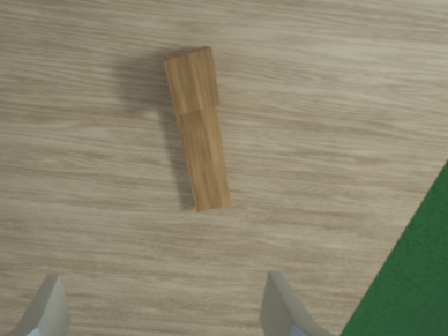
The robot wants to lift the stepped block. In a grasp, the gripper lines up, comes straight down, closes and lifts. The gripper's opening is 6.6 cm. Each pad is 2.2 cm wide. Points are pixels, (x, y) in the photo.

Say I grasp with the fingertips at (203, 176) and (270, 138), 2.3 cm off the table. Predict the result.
The fingers miss it, and close on air.
